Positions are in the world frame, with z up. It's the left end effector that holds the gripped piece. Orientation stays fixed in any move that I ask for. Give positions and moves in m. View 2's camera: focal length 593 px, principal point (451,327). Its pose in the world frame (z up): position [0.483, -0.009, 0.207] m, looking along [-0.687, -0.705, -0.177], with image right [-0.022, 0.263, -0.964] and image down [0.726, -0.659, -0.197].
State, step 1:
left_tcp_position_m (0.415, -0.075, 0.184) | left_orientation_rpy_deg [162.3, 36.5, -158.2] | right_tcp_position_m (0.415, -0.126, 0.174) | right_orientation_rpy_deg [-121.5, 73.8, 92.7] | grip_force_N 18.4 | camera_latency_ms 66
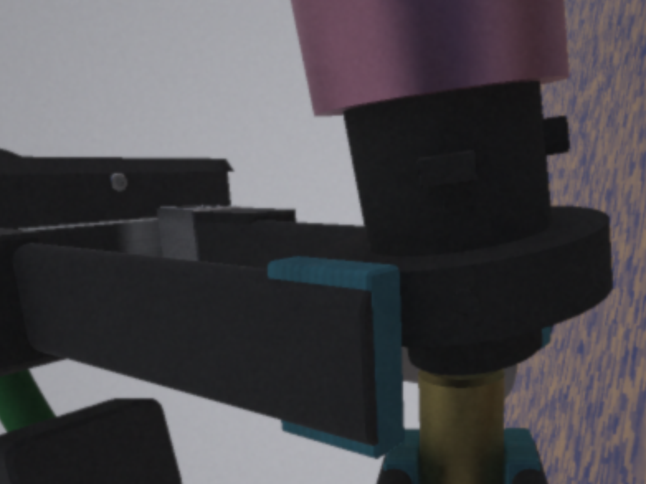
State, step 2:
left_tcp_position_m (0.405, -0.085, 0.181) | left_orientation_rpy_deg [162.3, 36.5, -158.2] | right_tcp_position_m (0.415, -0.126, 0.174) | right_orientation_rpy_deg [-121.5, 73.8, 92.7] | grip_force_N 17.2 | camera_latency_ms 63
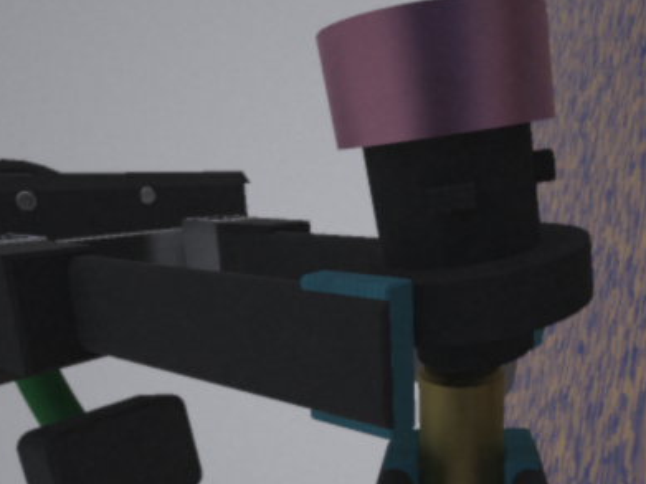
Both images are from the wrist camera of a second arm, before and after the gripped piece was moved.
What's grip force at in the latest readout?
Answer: 17.2 N

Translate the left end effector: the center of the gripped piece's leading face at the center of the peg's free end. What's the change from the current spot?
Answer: (0.001, -0.005, 0.001)
